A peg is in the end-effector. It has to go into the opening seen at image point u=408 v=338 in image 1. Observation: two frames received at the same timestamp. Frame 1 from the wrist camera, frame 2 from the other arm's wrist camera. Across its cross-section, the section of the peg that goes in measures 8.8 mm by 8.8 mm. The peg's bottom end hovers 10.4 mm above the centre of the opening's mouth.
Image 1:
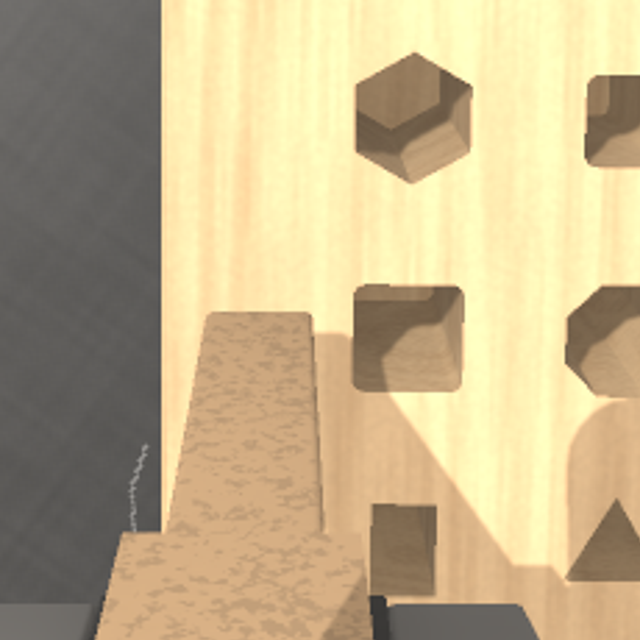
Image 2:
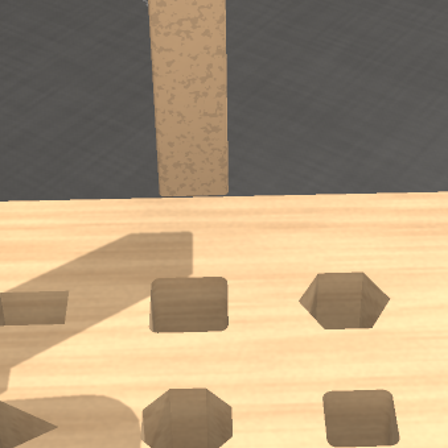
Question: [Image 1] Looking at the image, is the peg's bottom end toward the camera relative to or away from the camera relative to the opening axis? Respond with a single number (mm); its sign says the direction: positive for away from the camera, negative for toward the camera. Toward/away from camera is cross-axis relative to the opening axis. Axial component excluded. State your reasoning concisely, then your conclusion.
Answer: Image 1: tip at [259, 363], opening at [408, 338]
Image 2: tip at [193, 175], opening at [189, 304]
Let g be the gap along the axis, d the offset away from image 1's camera, and s the offset to the right in image 1
s ≈ -12.8 mm
In image 1 it looks -0.9 mm out along the axis: 0.29 g + 0.95 d + 0.15 s = -0.9
In image 2 it looks 16.4 mm out along the axis: 0.72 g - 0.04 d - 0.7 s = 16.4
Solving: g = 10.2 mm, d = -2.0 mm
Answer: -2.0
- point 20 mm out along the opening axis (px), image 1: [425, 412]
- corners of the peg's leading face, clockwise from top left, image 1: [205, 311], [312, 311], [312, 414], [206, 414]
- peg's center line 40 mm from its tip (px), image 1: [247, 568]
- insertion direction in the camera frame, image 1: [0.00, -0.14, 0.99]
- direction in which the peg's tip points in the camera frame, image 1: [-0.01, -0.14, 0.99]
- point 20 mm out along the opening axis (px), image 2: [183, 179]
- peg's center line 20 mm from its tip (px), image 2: [189, 45]
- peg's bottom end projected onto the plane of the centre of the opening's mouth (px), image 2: [196, 236]
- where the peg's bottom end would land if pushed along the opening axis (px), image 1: [261, 328]
